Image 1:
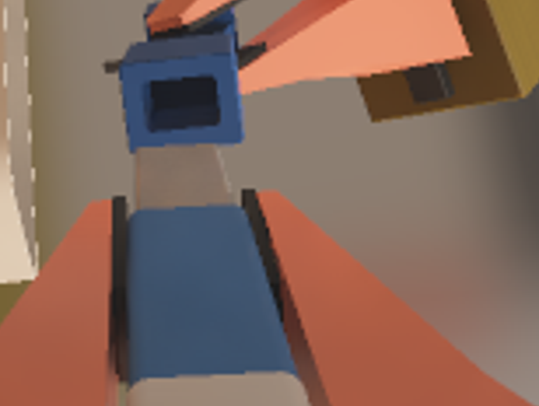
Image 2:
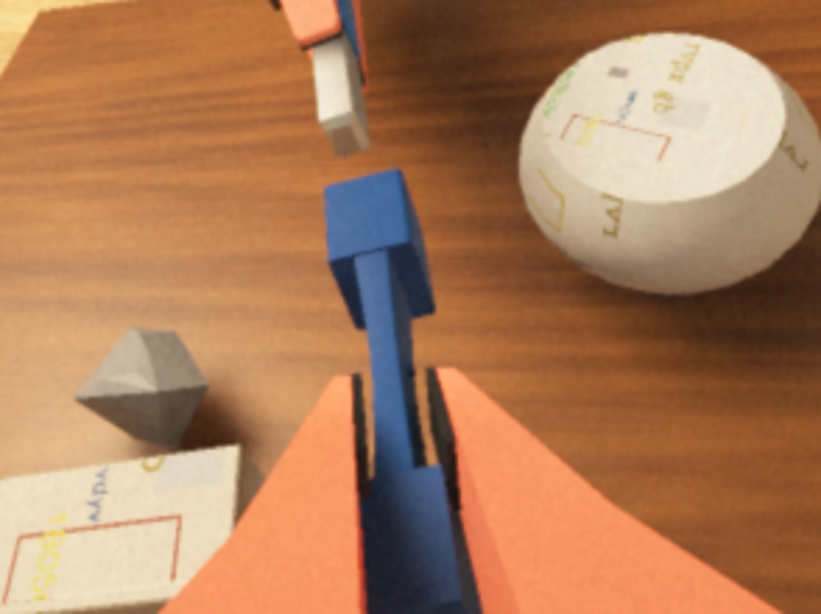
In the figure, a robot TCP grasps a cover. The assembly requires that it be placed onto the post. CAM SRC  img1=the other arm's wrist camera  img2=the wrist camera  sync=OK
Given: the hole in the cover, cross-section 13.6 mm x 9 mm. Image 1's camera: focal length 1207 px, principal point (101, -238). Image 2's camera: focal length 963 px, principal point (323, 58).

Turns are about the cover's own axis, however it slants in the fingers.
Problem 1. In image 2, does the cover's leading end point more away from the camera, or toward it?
Away

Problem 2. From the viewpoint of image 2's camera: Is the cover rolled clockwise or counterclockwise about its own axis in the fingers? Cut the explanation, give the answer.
Counterclockwise

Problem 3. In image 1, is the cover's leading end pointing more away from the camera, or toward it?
Toward

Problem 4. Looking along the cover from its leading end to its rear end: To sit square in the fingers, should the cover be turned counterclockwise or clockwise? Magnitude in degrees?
Counterclockwise, 12.0°

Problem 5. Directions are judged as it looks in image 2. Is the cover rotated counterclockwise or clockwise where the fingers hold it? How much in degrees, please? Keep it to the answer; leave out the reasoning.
Counterclockwise, 12.0°
